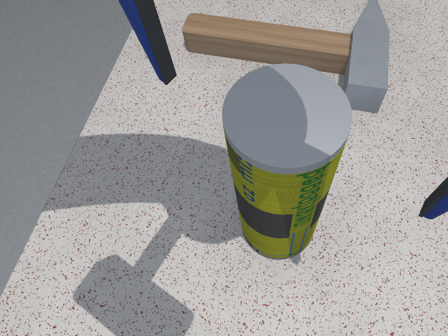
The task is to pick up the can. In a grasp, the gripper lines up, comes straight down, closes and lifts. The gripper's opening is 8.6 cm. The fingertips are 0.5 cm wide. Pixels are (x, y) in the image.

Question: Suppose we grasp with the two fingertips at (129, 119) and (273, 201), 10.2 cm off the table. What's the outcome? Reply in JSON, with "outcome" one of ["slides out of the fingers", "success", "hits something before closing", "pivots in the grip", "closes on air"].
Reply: {"outcome": "hits something before closing"}
